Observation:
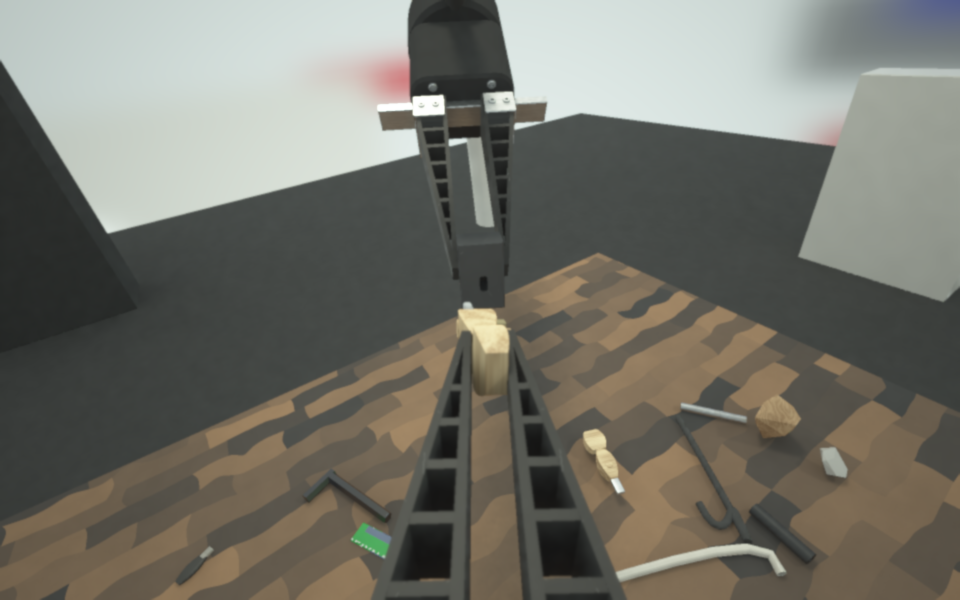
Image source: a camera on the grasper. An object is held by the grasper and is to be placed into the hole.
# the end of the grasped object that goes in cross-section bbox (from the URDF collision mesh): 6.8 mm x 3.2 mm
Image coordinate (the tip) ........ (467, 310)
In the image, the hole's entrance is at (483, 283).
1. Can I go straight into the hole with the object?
Not yet. Tilt the object's back end 6° left and 9° farther from the camera, pivoting on its tip. Roll it 5° counterclockwise, as seen from its back end. Move the object 9 mm right and 2 mm closer to the camera. Then push it straight in.
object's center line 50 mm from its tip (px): (487, 354)
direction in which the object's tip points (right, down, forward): [-0.15, -0.24, 0.96]
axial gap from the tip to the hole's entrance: 20 mm
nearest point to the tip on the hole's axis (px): (487, 302)
